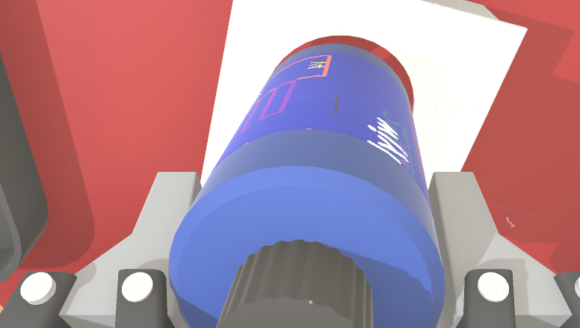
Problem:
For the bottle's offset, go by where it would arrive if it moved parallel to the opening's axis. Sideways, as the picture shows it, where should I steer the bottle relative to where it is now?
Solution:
Further right
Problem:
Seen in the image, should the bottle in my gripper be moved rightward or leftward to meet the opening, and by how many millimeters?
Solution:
Rightward, 1 mm
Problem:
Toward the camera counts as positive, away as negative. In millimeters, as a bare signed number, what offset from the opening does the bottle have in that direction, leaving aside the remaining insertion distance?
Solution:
2
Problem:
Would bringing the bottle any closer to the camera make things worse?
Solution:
Yes
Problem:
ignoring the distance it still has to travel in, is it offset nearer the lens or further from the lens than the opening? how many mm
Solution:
nearer the lens, 2 mm
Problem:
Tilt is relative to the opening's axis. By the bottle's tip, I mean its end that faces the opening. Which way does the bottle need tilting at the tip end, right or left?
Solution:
Left
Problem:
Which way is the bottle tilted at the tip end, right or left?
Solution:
Right
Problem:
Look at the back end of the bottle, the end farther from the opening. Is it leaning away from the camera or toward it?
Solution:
Toward it
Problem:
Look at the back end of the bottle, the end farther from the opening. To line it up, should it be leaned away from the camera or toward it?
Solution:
Away
